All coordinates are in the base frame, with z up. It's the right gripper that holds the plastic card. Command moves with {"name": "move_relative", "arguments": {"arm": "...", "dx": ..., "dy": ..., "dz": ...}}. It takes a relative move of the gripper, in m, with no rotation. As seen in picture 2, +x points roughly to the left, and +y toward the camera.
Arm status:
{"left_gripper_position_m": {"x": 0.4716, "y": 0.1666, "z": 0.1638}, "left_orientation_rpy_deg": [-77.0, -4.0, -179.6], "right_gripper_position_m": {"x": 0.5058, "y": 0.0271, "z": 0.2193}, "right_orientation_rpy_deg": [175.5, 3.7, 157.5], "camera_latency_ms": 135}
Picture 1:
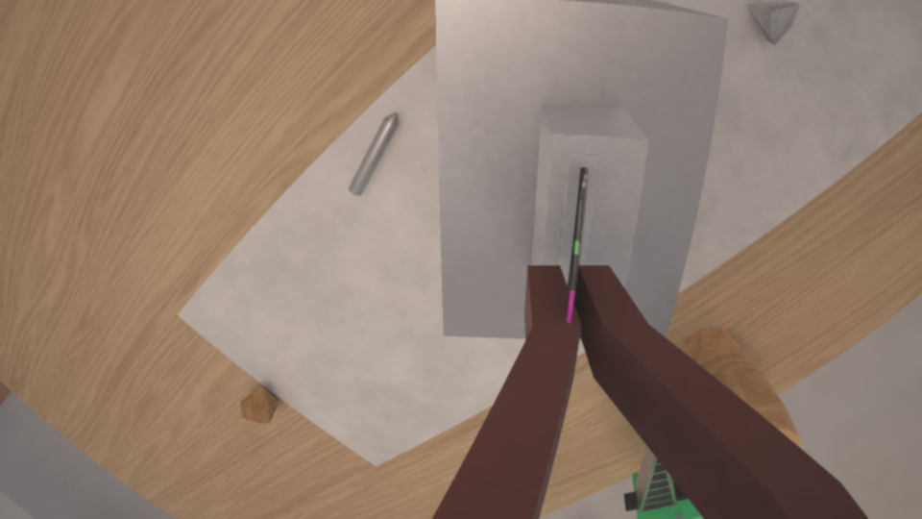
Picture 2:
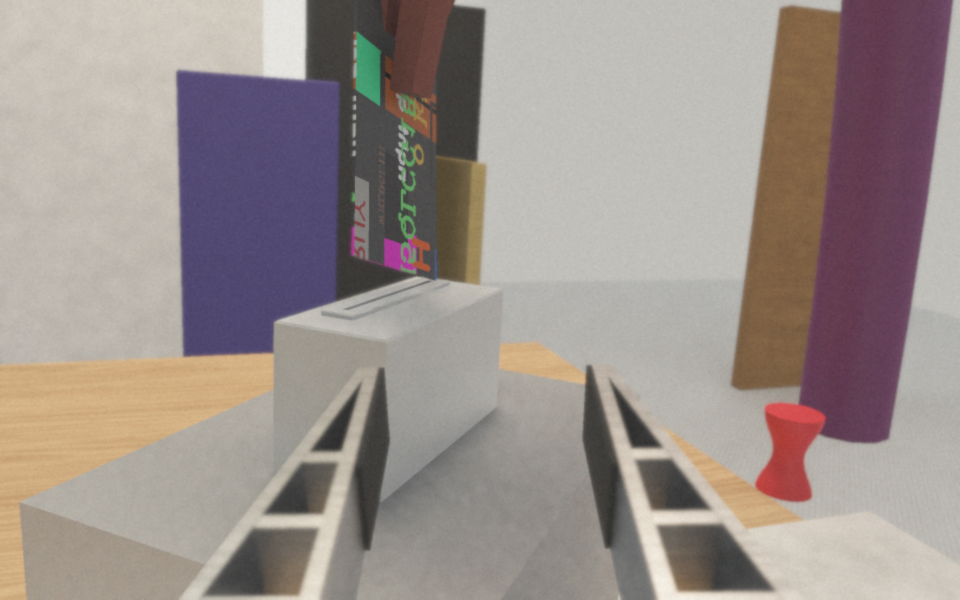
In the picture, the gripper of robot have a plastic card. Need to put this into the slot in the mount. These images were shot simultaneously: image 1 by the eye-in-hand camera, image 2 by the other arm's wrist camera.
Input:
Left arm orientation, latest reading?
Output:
[-77.0, -4.0, -179.6]
